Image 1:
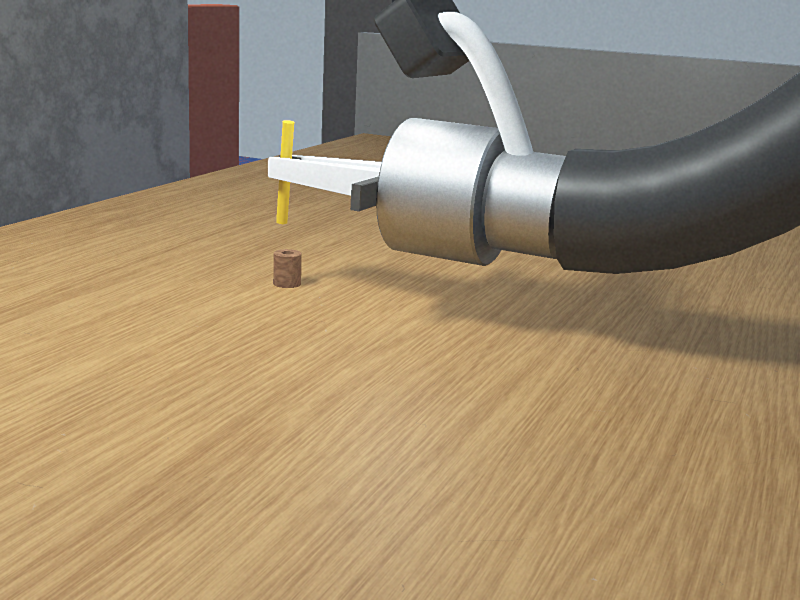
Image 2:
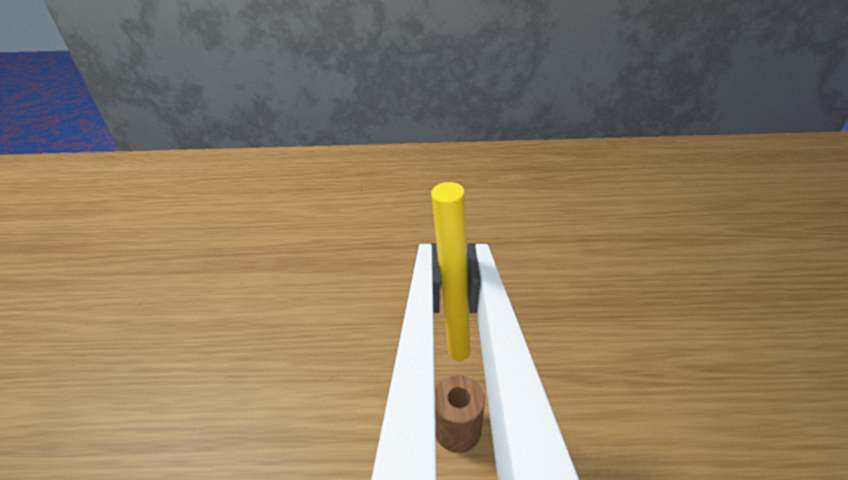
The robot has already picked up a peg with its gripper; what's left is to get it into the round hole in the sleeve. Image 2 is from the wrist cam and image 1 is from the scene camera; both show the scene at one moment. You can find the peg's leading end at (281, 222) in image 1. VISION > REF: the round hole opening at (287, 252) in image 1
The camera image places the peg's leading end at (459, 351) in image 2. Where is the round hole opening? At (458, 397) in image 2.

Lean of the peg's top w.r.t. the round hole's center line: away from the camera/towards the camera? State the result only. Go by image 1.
Towards
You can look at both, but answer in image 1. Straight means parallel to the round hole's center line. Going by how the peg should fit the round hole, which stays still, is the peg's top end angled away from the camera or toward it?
The top end is angled 7 degrees toward the camera.
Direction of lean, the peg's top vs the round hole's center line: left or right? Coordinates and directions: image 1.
Right
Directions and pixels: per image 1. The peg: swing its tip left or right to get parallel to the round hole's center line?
Right
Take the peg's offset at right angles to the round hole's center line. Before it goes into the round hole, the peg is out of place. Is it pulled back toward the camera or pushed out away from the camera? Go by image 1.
Pushed out
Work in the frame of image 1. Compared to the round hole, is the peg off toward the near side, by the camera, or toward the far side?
Toward the far side, 2.2 mm.
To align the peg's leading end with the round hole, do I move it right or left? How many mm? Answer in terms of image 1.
Right, 3.8 mm
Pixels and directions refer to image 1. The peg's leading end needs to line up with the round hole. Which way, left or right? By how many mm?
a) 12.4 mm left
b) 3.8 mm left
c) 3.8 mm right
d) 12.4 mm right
c
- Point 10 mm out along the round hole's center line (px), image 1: (287, 236)
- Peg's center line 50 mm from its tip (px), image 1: (287, 142)
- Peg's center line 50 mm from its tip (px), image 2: (450, 234)
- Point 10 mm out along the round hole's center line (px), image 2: (459, 379)
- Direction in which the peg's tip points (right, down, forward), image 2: [0.09, 0.73, 0.68]
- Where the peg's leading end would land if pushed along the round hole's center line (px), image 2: (457, 385)
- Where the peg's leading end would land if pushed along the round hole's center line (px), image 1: (281, 251)
